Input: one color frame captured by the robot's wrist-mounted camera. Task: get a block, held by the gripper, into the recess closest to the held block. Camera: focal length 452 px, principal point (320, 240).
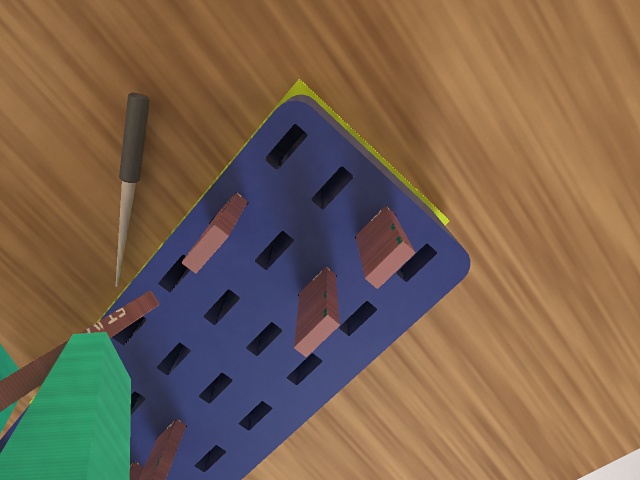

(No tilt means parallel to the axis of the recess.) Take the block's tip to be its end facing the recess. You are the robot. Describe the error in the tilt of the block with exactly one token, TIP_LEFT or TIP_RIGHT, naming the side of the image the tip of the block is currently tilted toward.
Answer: TIP_RIGHT
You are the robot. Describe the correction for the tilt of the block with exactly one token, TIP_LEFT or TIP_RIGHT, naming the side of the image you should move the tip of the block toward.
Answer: TIP_LEFT
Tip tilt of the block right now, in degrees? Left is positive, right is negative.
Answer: -14°
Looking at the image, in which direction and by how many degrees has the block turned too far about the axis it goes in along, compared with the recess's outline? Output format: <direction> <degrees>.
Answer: clockwise 16
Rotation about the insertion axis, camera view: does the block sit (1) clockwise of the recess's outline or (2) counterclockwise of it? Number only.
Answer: 1
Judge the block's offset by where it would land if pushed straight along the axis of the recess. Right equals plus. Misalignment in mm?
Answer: -3 mm
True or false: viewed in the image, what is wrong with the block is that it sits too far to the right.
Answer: False
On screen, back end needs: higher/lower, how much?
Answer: Lower, 5°
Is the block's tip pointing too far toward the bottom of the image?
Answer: Yes
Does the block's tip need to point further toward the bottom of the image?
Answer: No
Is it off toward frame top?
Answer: Yes
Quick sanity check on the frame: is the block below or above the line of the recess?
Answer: Above
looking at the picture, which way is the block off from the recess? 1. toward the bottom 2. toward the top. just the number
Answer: 2
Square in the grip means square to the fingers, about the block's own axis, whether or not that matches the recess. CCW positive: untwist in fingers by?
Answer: -28°
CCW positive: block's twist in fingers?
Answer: +28°
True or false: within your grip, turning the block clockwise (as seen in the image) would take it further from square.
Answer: False
